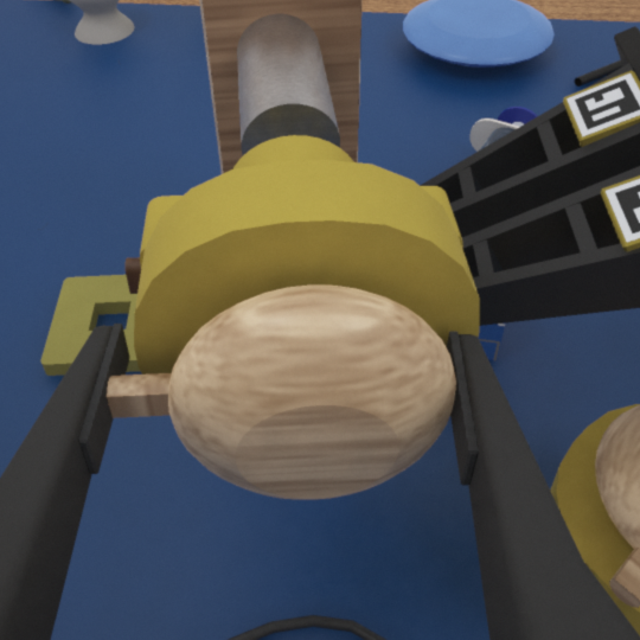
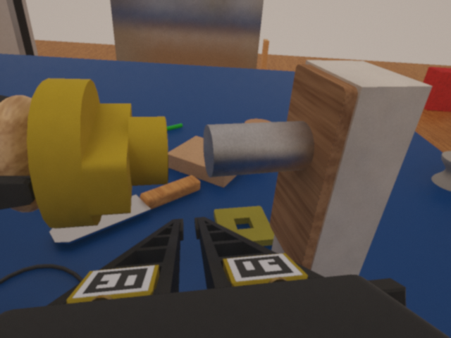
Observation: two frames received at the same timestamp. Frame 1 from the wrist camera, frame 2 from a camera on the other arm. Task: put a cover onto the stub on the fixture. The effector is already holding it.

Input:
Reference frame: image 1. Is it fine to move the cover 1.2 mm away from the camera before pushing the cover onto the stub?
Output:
Yes. It's already straight, so go ahead.
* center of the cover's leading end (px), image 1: (294, 191)
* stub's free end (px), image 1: (290, 146)
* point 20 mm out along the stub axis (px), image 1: (298, 199)
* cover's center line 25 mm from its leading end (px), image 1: (301, 271)
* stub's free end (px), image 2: (208, 151)
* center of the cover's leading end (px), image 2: (166, 150)
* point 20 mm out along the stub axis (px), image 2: (162, 153)
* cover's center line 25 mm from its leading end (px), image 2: (104, 152)
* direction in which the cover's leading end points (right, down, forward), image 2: [0.97, -0.04, 0.23]
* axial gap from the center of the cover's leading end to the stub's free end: 18.4 mm
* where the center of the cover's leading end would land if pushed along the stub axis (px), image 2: (207, 148)
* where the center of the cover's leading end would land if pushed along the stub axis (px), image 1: (288, 142)
